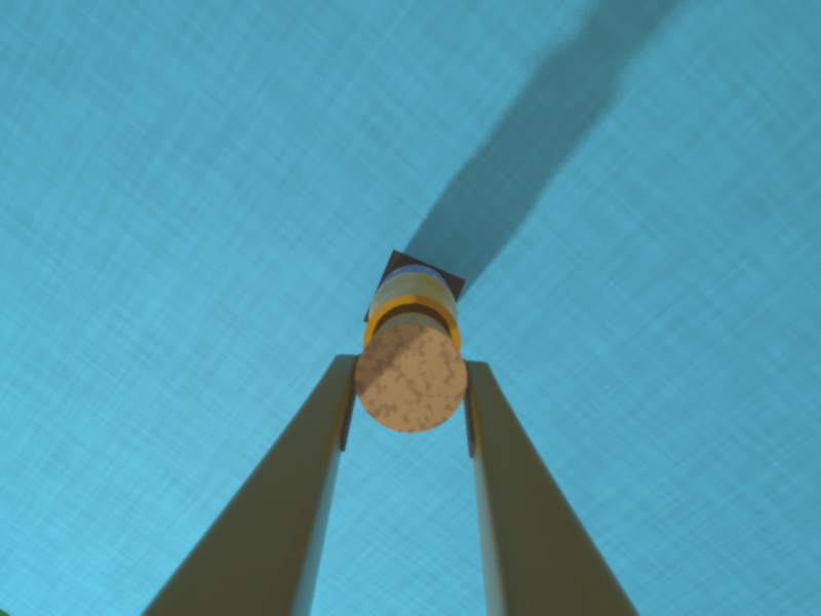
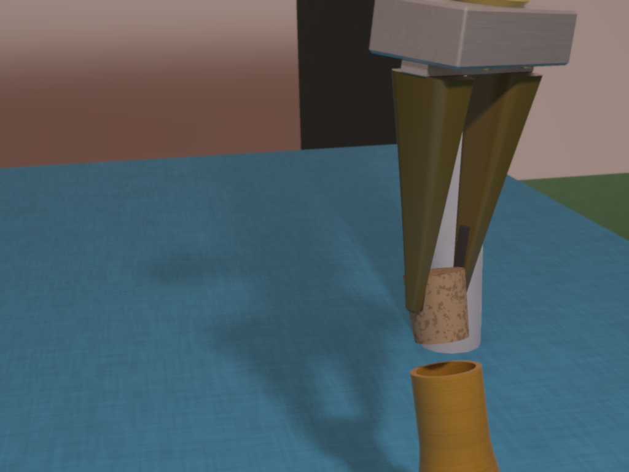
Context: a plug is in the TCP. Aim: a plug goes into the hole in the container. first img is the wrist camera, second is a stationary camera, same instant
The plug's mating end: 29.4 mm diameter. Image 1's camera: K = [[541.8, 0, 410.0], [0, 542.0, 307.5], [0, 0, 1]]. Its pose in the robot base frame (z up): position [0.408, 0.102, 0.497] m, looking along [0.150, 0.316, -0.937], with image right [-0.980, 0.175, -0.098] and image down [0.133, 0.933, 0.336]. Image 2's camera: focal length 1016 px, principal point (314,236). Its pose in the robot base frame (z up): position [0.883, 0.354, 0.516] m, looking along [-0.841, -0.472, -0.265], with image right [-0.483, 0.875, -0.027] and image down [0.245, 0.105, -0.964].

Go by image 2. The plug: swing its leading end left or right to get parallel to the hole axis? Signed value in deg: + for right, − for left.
0

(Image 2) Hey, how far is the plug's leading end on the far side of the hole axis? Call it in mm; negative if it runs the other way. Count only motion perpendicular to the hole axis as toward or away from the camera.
0

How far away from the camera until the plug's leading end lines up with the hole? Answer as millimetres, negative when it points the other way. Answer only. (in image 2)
0

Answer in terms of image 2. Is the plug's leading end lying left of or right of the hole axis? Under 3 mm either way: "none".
none

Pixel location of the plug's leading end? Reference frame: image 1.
(411,352)

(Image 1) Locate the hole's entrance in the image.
(412,343)

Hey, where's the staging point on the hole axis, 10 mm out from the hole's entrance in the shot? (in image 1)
(411,349)

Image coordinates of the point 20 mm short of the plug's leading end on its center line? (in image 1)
(411,367)

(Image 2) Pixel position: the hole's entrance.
(445,368)

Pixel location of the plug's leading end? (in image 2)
(441,338)

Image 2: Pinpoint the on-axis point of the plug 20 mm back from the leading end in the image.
(436,299)

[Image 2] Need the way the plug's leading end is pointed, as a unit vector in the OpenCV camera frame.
[0.13, 0.99, 0.07]

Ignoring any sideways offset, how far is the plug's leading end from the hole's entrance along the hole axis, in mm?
15 mm

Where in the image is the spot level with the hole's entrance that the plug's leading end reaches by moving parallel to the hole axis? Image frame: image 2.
(445,368)

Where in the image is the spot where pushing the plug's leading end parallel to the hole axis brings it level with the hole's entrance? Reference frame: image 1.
(412,343)
